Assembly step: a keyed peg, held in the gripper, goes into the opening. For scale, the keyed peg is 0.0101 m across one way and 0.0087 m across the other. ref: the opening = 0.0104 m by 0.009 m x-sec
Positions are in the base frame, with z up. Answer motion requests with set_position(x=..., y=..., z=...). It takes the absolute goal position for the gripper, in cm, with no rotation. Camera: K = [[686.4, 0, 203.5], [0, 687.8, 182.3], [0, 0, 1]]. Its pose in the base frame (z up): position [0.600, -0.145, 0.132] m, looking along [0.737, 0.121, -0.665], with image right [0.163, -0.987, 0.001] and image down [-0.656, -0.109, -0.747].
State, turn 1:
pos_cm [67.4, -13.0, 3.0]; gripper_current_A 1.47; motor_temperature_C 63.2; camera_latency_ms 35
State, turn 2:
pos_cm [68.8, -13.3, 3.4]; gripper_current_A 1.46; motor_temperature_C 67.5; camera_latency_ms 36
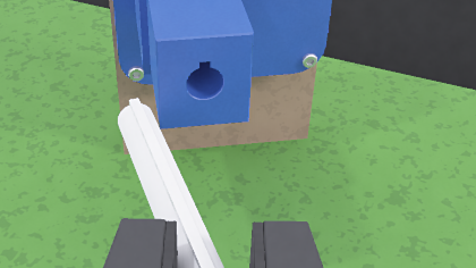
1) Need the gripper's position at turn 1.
[67.4, -13.0, 3.0]
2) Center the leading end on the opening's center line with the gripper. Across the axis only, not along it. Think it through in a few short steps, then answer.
Now at [68.8, -13.3, 3.4]
Move by [0.5, -1.6, 0.8]
x: 68.8 + 0.5 = 69.3
y: -13.3 - 1.6 = -14.9
z: 3.4 + 0.8 = 4.2
Answer: set_position(x=69.3, y=-14.9, z=4.2)
